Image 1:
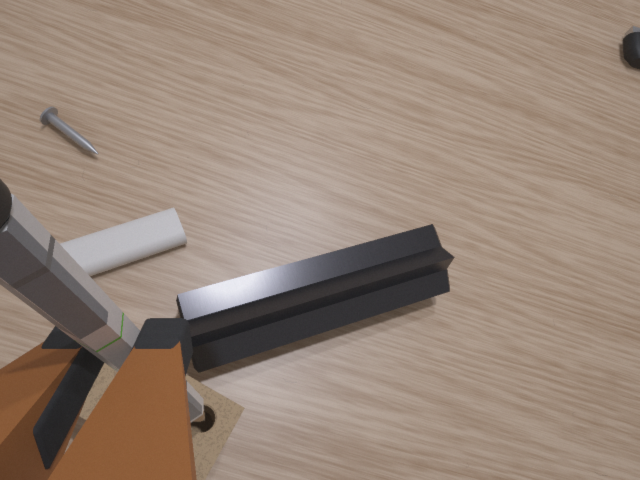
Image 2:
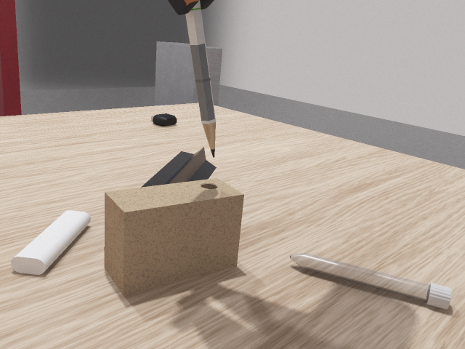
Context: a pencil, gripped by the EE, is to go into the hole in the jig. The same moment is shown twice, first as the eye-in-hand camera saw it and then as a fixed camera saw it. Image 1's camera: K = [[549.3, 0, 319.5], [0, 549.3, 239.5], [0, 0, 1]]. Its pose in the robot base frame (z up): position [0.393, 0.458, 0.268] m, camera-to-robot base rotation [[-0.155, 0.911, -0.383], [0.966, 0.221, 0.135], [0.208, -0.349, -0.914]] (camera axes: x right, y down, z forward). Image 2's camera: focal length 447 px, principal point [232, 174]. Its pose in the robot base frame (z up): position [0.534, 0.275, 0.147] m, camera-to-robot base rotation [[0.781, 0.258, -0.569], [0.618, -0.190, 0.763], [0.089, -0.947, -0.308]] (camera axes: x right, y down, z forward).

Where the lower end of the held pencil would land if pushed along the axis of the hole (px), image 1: [202, 422]
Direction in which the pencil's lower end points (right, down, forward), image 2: [0.11, 0.90, 0.42]
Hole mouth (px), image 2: [209, 185]
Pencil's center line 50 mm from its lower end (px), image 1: [164, 384]
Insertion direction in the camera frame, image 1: [-0.21, 0.35, 0.91]
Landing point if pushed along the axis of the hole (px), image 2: [211, 186]
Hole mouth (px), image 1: [201, 418]
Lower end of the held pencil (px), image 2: [213, 157]
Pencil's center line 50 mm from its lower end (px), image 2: [201, 66]

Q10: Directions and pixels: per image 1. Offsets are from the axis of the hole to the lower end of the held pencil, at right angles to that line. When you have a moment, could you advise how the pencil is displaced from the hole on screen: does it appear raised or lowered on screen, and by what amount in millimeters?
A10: Lowered, 1.2 mm

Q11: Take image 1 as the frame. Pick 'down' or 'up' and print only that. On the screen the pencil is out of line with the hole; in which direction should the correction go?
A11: up
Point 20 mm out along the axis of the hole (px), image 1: [202, 415]

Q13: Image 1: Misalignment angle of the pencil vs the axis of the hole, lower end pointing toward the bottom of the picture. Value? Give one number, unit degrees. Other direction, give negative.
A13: +6.4

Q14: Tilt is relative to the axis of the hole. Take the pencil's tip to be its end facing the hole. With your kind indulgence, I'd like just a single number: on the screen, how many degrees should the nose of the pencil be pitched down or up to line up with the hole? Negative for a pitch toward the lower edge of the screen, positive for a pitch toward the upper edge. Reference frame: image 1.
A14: +6.4°
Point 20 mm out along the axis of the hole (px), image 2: [212, 151]
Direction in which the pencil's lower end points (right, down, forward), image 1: [0.00, 0.46, 0.89]
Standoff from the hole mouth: 16.9 mm
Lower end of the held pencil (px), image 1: [203, 419]

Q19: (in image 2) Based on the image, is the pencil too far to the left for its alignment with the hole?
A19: No

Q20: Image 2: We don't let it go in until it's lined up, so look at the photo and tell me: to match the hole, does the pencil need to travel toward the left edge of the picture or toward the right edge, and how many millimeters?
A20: Toward the left edge, 1.2 mm
